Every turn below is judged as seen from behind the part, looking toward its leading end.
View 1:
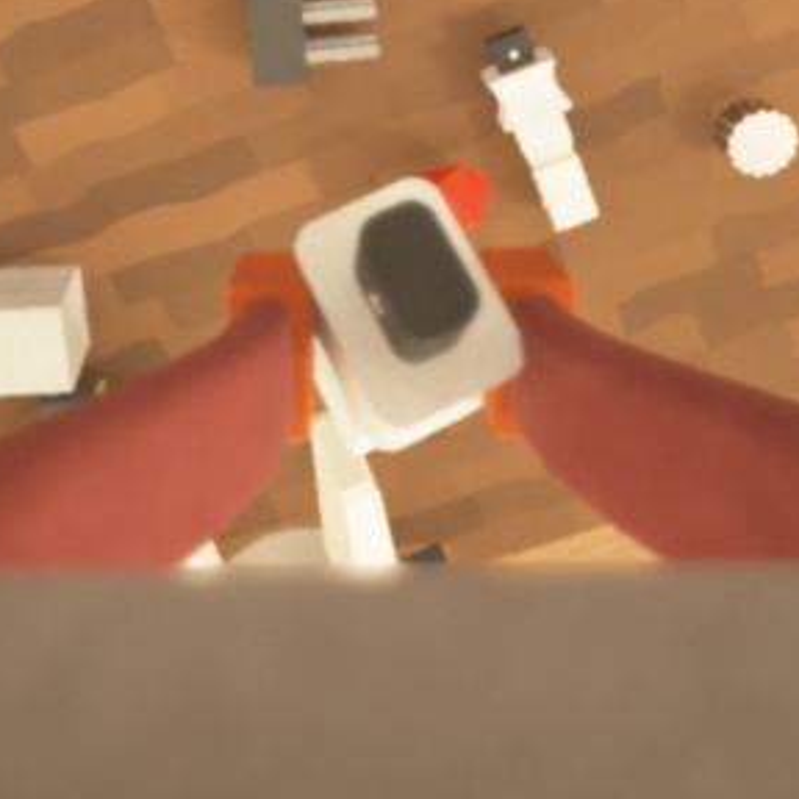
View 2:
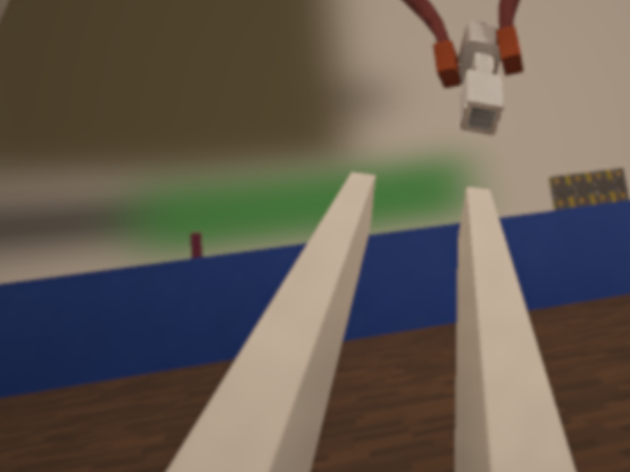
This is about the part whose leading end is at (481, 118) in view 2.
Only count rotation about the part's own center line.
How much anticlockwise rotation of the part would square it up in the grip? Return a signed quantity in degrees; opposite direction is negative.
-26
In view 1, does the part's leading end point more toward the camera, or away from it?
Away
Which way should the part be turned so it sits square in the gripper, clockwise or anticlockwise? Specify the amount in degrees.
Clockwise, 26°
